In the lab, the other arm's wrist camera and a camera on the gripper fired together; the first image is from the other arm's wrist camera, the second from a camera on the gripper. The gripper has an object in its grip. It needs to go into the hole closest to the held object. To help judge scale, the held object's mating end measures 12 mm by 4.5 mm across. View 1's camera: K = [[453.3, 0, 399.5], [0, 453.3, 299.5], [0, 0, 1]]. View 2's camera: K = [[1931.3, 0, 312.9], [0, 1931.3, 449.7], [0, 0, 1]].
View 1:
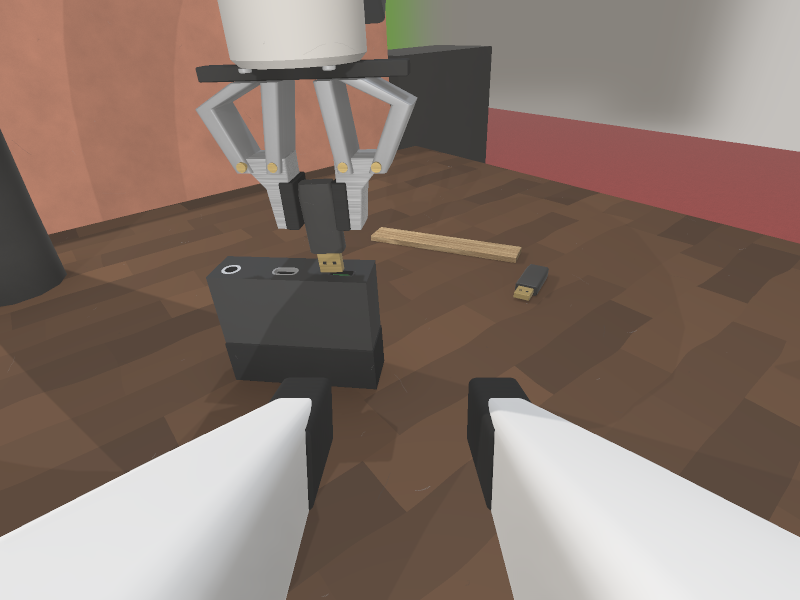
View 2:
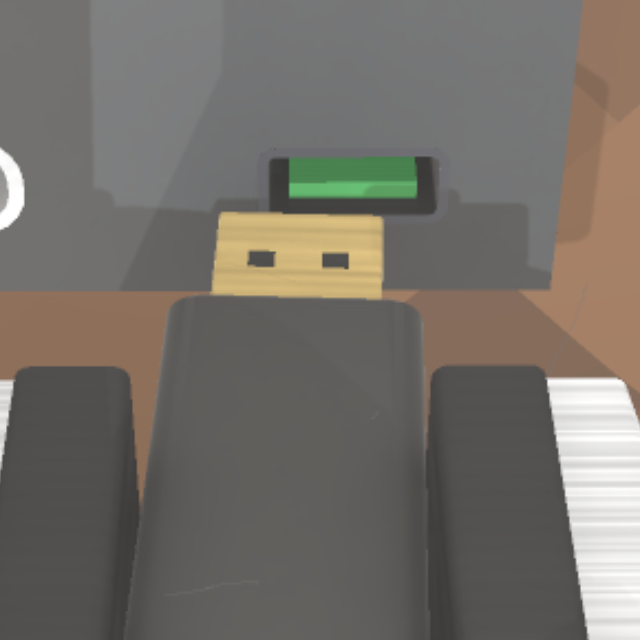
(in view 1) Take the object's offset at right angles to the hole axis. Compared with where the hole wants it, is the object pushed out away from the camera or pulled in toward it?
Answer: Pulled in
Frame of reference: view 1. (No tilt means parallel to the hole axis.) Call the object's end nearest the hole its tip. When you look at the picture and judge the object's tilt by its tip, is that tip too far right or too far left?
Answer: The tip is too far right.
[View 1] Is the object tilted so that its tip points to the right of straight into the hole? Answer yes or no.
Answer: yes
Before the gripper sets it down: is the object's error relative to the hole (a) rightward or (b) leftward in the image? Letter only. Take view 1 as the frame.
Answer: b
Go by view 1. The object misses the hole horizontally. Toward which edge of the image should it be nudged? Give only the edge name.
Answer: right
